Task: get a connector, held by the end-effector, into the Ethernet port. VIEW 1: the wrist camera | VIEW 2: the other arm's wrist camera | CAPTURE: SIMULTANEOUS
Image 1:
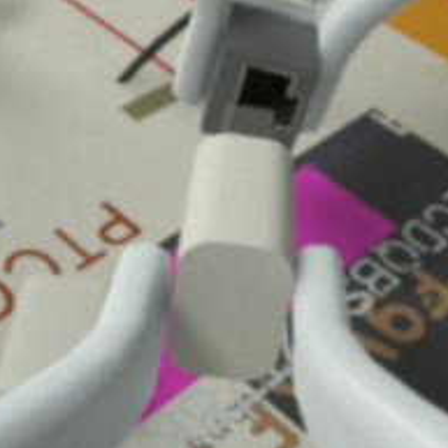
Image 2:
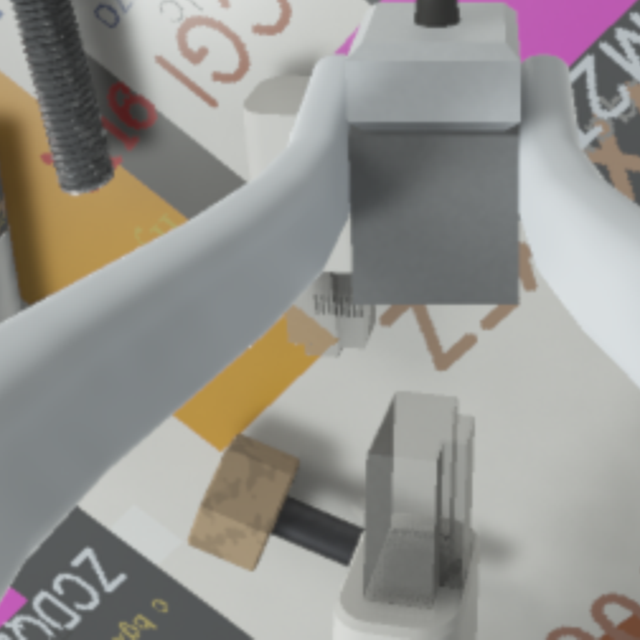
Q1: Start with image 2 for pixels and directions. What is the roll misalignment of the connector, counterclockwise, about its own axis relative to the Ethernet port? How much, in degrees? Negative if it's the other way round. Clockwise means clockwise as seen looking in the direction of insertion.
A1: +8.2
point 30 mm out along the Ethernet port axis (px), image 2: (443,532)
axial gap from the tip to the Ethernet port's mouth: 15.6 mm
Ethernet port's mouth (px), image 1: (259,103)
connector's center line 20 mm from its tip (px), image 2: (409,613)
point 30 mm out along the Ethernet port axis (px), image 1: (253,224)
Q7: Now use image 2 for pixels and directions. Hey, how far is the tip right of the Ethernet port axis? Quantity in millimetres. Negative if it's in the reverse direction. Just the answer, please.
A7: -2.6
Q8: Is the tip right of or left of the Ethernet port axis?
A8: left
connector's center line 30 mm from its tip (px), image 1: (233,263)
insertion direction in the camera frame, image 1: [0.01, -0.58, 0.82]
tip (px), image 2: (414,421)
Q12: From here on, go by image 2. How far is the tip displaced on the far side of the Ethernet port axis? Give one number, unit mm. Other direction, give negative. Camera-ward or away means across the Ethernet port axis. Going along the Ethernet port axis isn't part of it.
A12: -2.1
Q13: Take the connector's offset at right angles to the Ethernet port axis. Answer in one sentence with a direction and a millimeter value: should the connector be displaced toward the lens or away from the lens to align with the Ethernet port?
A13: It should be displaced 2.1 mm away from the lens.
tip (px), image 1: (244,144)
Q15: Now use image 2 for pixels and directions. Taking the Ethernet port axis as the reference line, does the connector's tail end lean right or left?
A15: left
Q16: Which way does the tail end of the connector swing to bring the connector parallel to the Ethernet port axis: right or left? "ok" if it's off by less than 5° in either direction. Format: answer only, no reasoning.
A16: ok
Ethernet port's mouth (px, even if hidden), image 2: (439,262)
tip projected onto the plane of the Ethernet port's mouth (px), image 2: (412,274)
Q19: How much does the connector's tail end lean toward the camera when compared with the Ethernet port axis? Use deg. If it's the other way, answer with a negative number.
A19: +6.1
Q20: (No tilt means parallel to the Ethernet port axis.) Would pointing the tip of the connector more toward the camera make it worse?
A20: No
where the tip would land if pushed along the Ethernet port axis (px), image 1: (247,87)
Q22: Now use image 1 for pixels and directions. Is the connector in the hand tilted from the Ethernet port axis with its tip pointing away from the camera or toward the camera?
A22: away
